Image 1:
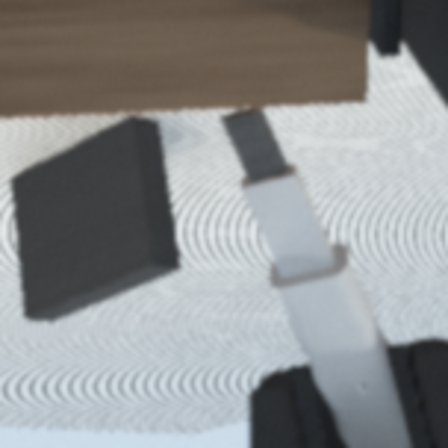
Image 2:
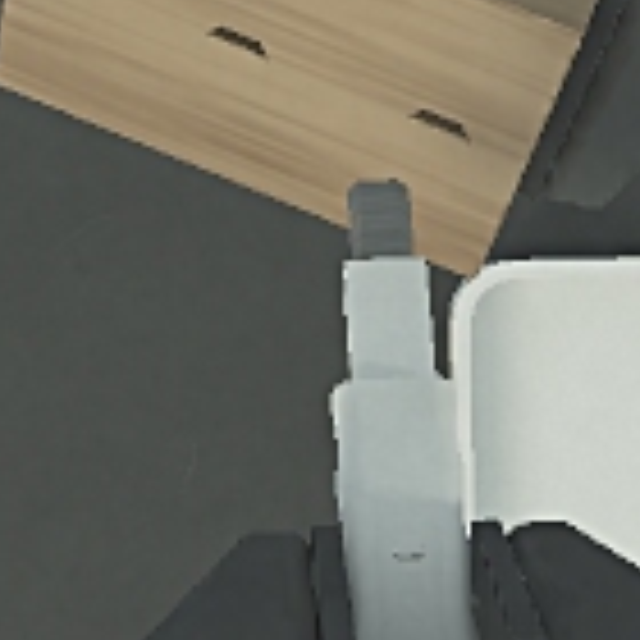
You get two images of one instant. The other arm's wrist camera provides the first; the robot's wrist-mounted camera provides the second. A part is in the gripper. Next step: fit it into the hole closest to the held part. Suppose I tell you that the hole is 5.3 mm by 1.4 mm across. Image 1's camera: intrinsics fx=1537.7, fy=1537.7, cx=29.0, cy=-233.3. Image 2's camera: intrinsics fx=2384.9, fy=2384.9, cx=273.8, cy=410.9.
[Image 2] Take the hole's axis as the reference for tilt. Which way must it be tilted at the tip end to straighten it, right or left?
right

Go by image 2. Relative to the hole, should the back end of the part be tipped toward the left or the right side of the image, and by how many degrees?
Toward the left side, 22 degrees

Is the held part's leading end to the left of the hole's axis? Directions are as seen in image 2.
Yes

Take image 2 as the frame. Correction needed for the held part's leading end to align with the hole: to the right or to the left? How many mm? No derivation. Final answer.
2.6 mm right

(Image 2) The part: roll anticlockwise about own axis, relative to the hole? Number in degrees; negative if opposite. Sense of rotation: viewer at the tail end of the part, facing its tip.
12

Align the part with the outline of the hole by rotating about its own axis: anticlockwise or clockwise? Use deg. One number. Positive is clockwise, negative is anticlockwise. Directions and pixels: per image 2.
12
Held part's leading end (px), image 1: (239, 113)
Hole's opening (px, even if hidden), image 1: (264, 40)
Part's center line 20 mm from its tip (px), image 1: (305, 259)
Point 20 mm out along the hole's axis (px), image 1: (263, 205)
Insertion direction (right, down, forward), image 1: [-0.04, -0.96, -0.28]
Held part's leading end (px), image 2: (378, 184)
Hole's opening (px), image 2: (440, 123)
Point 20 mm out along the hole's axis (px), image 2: (364, 298)
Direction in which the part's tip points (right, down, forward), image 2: [-0.03, -0.83, 0.56]
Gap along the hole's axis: 8.6 mm
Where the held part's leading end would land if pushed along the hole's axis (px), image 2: (410, 112)
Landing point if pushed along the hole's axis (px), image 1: (239, 41)
